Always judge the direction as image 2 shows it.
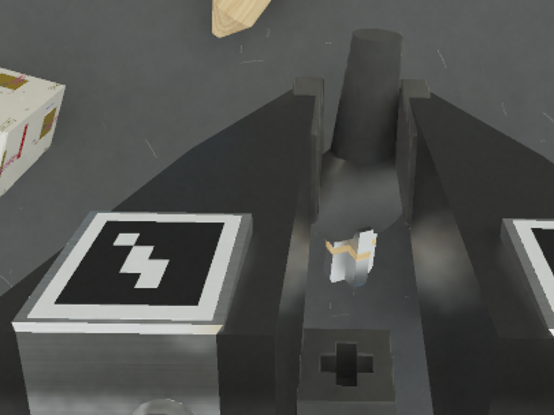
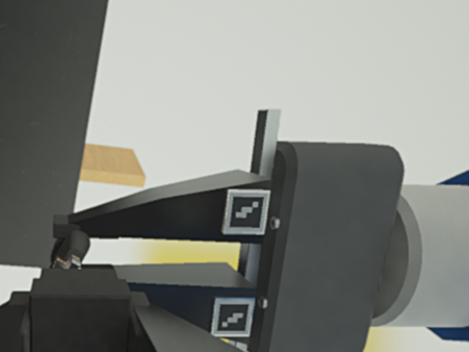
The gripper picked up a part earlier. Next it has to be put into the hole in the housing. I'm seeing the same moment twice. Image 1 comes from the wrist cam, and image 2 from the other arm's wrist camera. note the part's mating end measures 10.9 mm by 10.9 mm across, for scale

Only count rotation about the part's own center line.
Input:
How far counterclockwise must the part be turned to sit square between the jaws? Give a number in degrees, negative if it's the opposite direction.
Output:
29
